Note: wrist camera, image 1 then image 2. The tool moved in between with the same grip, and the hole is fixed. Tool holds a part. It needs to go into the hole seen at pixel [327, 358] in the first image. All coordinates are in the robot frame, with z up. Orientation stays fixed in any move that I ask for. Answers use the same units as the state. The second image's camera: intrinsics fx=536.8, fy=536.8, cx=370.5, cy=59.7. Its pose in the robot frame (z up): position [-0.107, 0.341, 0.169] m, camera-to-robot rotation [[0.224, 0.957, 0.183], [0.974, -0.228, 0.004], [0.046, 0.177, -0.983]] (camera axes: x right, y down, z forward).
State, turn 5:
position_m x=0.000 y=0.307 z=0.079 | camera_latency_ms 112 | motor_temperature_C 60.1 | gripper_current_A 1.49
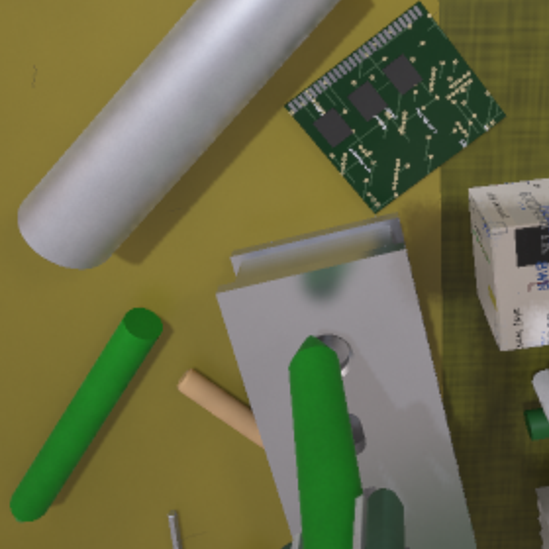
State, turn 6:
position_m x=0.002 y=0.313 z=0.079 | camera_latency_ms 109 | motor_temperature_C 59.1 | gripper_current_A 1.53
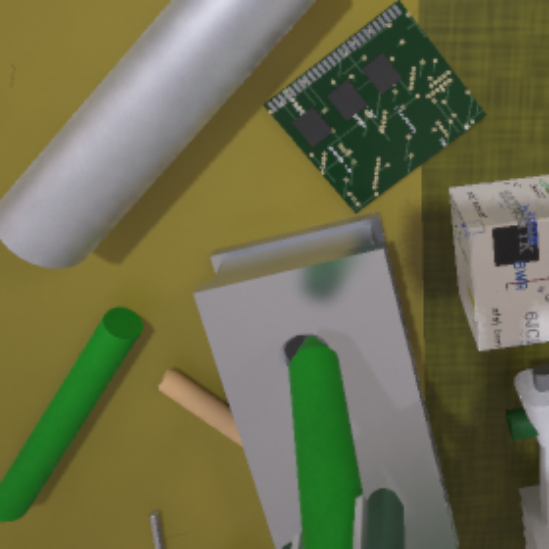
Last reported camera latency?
109 ms
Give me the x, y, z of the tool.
x=0.002 y=0.313 z=0.079
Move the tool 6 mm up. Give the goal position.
x=0.002 y=0.313 z=0.085
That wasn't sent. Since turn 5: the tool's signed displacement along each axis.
x=0.002 y=0.006 z=0.000
